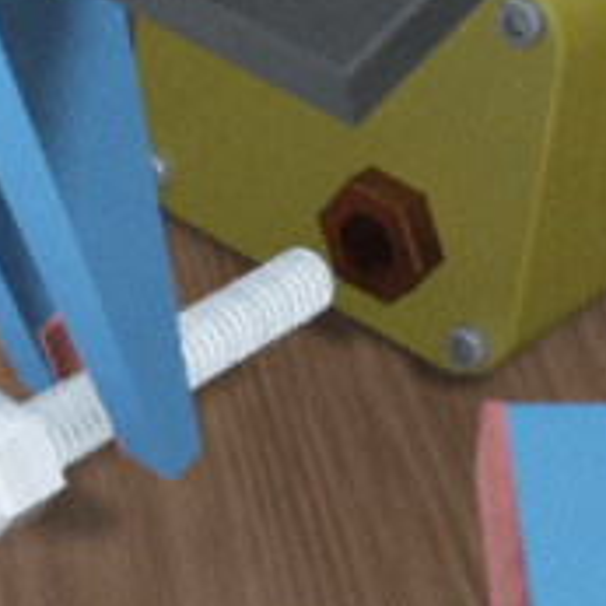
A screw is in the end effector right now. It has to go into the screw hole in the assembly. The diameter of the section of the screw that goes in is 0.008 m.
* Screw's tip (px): (308, 278)
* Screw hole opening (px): (366, 244)
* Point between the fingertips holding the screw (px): (113, 425)
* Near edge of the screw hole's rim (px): (386, 232)
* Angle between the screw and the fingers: 68 degrees
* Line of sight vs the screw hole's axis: 47 degrees
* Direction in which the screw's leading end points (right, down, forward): [0.68, -0.40, 0.61]
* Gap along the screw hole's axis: 11.8 mm
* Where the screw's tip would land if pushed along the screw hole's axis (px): (373, 240)
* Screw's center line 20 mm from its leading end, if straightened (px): (190, 348)

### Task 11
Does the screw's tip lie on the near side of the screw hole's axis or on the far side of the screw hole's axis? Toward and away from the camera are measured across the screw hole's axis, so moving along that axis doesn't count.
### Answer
Near side

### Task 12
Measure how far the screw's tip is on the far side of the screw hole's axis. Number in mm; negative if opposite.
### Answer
-1.5
